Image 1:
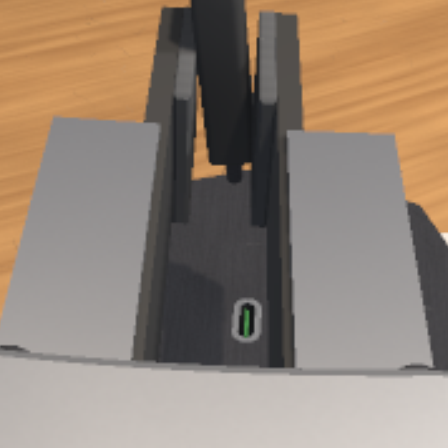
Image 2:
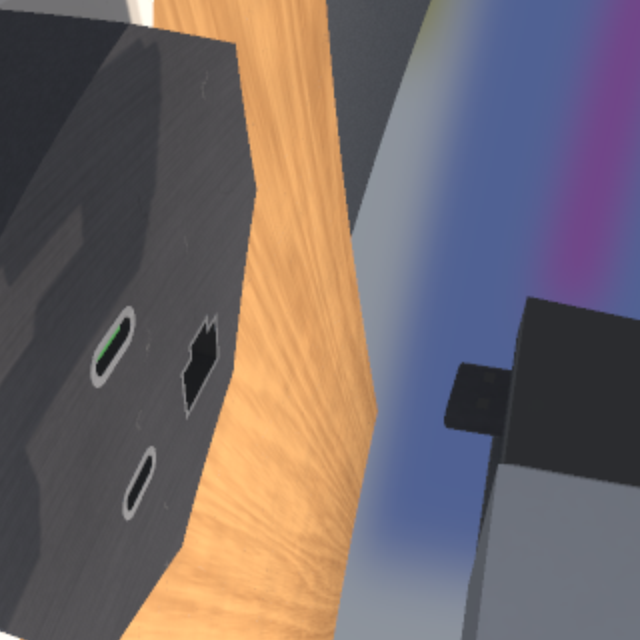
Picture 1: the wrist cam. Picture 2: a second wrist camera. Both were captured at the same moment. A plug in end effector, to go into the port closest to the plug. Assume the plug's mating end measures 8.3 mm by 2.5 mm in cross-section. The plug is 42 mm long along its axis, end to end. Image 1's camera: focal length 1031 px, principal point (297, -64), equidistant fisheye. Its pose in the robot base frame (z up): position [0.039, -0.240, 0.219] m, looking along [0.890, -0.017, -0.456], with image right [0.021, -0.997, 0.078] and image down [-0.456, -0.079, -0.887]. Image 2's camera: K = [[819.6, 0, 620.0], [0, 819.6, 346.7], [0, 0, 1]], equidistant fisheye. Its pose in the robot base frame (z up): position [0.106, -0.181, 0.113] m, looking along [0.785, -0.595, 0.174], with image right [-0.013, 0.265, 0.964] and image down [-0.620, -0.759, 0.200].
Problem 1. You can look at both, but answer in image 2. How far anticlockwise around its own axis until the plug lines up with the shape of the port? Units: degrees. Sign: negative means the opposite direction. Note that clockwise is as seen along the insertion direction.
-3
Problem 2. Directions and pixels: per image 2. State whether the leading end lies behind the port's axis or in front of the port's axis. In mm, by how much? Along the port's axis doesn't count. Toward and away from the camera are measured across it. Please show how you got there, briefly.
Image 2: leading end at (452, 394), port at (113, 345)
Image 1: leading end at (235, 166), port at (246, 320)
Let g be the gap along the axis, d the offset away from image 2's camera, and s the offset downward in image 2
s ≈ -2.6 mm
In image 2 it looks 32.6 mm out along the axis: 0.91 g + 0.42 d + 0.01 s = 32.6
In image 1 it looks -3.6 mm across the axis (right is positive): 0.69 d + 0.72 s = -3.6
Solving: g = 37.0 mm, d = -2.5 mm
Answer: 2.5 mm in front
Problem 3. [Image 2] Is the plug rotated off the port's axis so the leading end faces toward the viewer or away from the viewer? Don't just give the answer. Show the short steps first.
If it were straight, the plug would be seen about 89° from end-on
It's seen about 82° from end-on
Its tail end leans 89 - 82 = 7° toward the viewer, so its leading end points away from the viewer
Answer: Away
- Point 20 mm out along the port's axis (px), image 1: (252, 243)
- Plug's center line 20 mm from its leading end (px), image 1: (225, 69)
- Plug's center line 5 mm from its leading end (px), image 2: (502, 402)
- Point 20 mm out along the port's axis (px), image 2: (285, 385)
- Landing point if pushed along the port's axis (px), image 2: (108, 319)
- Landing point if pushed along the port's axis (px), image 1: (226, 318)
